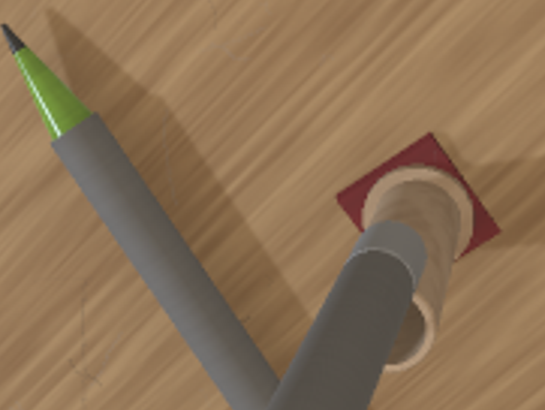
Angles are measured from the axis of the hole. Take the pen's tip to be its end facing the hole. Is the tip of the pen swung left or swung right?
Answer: It's swung right.
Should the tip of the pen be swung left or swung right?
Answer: It should be swung left.
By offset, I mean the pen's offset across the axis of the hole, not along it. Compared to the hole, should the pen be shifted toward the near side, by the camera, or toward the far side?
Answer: Toward the far side, 11.6 mm.
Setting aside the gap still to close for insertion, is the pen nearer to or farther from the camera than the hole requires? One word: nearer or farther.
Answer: nearer
